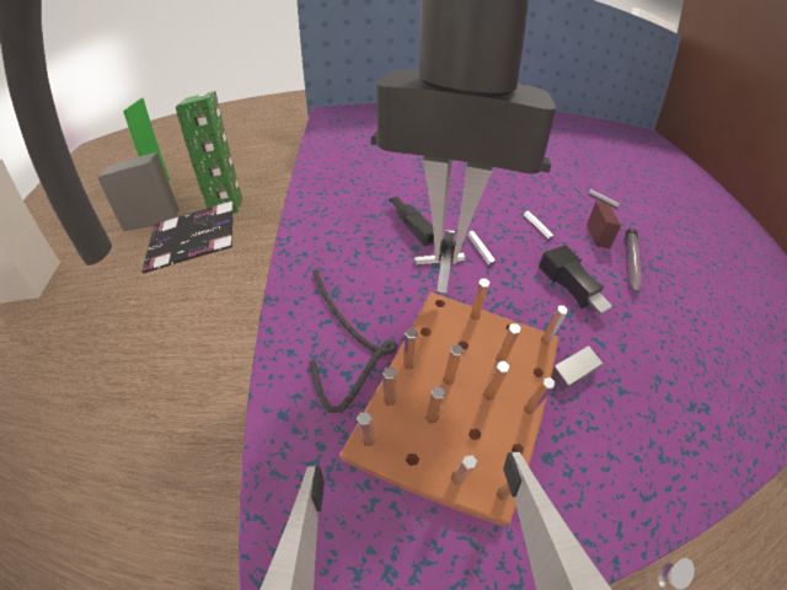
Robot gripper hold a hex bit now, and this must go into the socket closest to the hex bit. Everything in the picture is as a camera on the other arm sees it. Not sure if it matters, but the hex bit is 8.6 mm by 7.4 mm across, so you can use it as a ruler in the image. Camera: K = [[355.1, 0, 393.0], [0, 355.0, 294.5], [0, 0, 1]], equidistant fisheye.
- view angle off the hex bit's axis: 77 deg
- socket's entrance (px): (440, 303)
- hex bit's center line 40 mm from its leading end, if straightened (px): (447, 254)
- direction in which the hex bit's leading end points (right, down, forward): [-0.11, 0.96, 0.25]
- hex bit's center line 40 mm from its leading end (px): (448, 242)

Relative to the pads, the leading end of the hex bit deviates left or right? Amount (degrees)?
right, 2 deg
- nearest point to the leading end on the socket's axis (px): (441, 292)

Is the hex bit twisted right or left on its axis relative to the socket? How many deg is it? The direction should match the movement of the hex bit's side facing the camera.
Unclear from this view: probably between 4 deg left and 33 deg right. A closer look or another angle would help.

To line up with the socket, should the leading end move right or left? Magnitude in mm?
0.0 mm

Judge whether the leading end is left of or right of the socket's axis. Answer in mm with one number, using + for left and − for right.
0.0

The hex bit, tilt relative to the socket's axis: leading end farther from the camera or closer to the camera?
closer

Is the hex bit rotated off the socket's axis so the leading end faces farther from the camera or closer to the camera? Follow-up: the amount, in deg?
closer, 34 deg
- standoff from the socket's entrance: 13.9 mm
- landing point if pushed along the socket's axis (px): (440, 303)
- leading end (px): (441, 291)
